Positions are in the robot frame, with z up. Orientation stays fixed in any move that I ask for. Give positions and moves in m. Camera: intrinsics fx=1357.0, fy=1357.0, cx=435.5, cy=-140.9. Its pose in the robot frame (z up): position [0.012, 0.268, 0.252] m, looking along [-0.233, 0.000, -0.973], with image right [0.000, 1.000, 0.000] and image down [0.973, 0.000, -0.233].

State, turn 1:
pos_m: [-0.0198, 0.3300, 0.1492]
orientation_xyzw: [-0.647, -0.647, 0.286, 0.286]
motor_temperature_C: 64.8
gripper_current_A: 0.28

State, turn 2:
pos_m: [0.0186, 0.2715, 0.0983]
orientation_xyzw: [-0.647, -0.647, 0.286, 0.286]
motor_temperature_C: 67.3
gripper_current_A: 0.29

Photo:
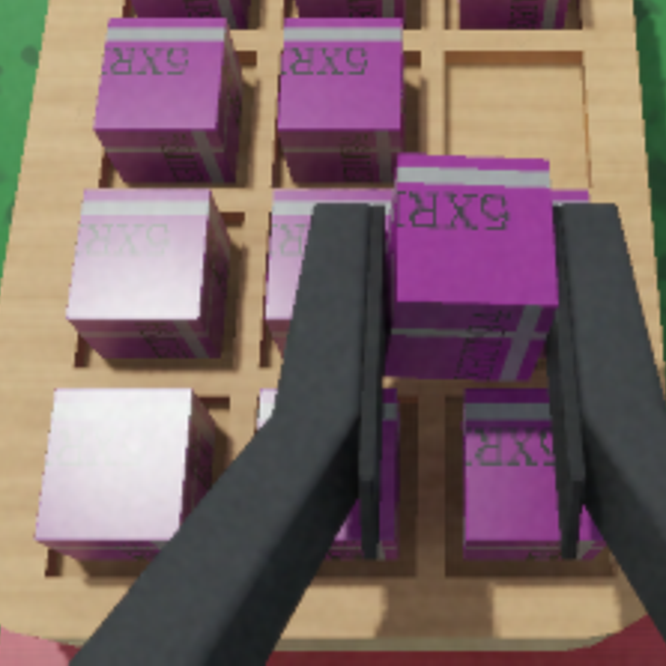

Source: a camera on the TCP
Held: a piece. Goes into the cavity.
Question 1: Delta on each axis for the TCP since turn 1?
[0.0384, -0.0585, -0.0509]
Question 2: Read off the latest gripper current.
0.29 A
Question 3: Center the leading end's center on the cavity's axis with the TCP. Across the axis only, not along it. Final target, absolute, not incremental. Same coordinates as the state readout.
[-0.0129, 0.2807, 0.0874]
